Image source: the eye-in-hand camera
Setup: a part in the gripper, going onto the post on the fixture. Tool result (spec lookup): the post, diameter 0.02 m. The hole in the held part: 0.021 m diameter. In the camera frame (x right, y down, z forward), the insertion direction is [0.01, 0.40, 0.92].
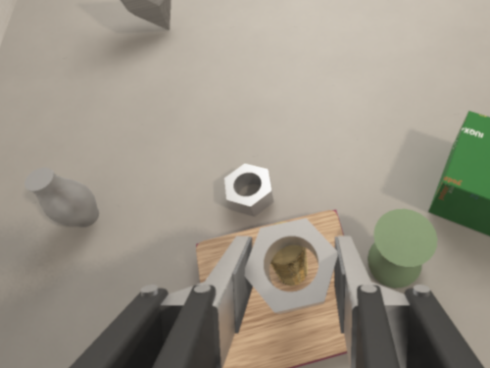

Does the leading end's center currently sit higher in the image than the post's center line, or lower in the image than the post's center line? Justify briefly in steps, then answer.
Leading end at (294, 269), post at (283, 242)
Gap along the axis ≈ 3.1 mm
Pushed straight on, it lands at (294, 271)
Its miss has a component of 29.0 px down in the image
Scale that way ≈ 2.29 px/mm
Offset = 29.0 / 2.29 = 12.7 mm
Answer: lower

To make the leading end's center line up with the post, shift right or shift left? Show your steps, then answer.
Leading end at (294, 269), post at (283, 242)
Gap along the axis ≈ 3.1 mm
Pushed straight on, it lands at (294, 271)
Its miss has a component of 11.8 px right
Scale that way ≈ 2.28 px/mm
Offset = 11.8 / 2.28 = 5.2 mm
Answer: left

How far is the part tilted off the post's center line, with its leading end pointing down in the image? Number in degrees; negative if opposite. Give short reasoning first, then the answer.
Leading end at (294, 269)
10 mm back along its center line: (292, 266)
If it were straight, that would be at (292, 265)
The difference has a component of 0.6 px down in the image
At about 2.55 px/mm, that's 0.6 / 2.55 = 0.2 mm
Its rear end leans asin(0.2 / 10) = 1° that way, so its leading end points up in the image
Answer: -1
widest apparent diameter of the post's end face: 41 px
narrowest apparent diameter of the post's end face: 39 px
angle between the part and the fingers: 34 deg
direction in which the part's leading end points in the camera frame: [0.03, 0.38, 0.93]
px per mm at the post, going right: 2.2
